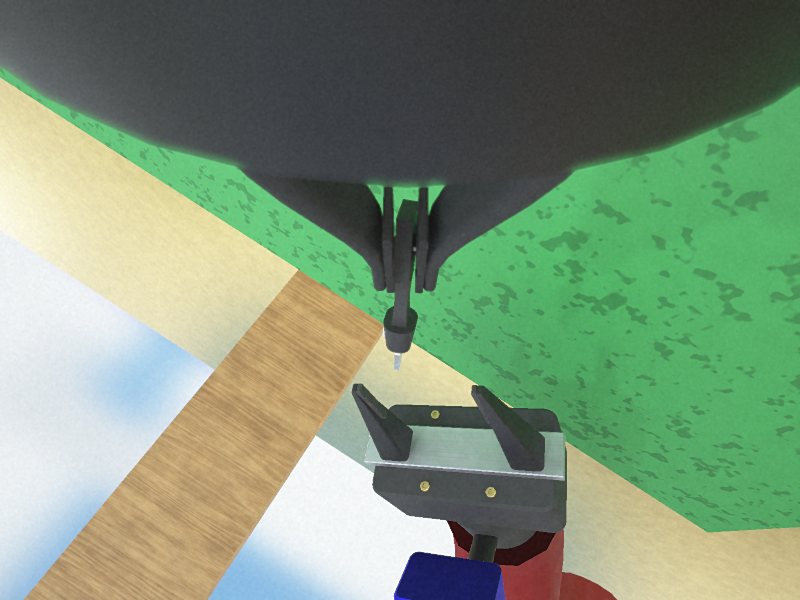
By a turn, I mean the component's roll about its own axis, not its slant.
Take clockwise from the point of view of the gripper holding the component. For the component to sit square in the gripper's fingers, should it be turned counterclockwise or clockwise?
counterclockwise

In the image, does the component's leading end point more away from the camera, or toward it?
away
